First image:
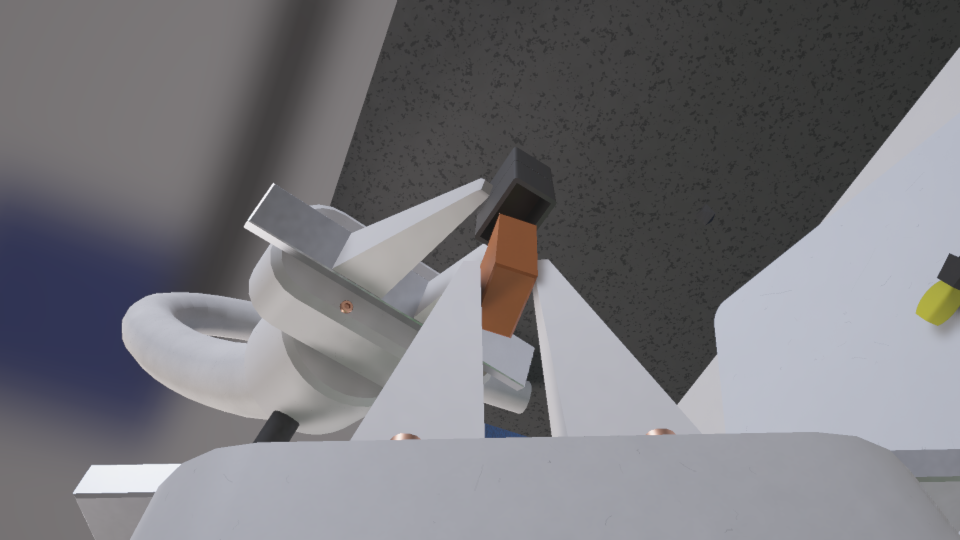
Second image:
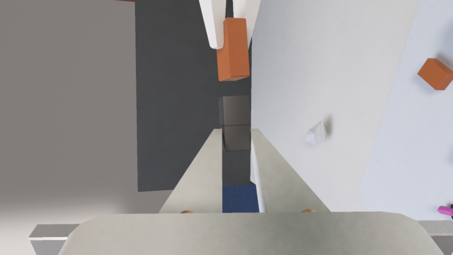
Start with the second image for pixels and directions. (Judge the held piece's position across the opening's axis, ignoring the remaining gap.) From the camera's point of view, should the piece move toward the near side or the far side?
Toward the far side.
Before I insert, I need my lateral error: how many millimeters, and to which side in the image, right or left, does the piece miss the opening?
1.0 mm, right
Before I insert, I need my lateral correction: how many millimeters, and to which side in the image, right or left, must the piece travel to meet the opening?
1.0 mm, left
